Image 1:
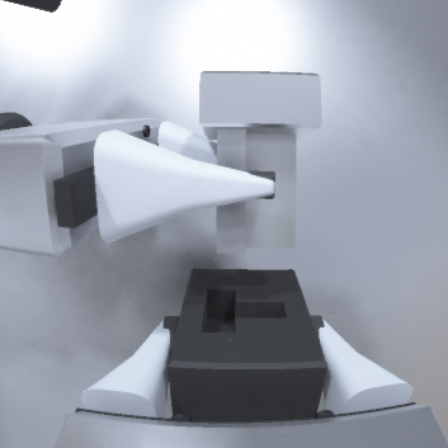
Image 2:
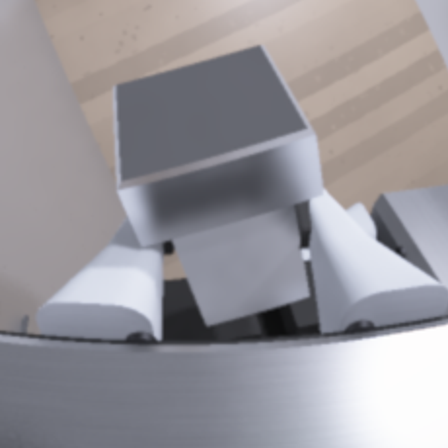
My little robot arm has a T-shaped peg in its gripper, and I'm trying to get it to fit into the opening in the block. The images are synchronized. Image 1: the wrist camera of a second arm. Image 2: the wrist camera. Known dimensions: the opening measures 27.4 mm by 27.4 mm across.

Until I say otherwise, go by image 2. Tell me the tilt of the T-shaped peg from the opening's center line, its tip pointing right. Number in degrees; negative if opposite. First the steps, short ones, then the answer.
Tip at (247, 273)
50 mm back along its center line: (204, 122)
If it were straight, that would be at (255, 112)
The difference has a component of 48.8 px left
At about 4.93 px/mm, that's 48.8 / 4.93 = 9.9 mm
Its tail end leans asin(9.9 / 50) = 11° that way, so its tip points right
Final answer: 11
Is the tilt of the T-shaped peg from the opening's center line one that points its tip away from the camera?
Yes
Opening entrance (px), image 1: (244, 309)
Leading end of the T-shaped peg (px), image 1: (255, 246)
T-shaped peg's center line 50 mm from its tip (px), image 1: (256, 98)
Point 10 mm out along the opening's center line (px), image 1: (245, 283)
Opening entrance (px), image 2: (277, 321)
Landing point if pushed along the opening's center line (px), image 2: (244, 318)
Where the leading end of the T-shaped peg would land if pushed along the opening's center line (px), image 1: (253, 296)
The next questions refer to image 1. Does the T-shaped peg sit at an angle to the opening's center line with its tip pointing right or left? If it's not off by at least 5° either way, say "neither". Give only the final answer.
neither
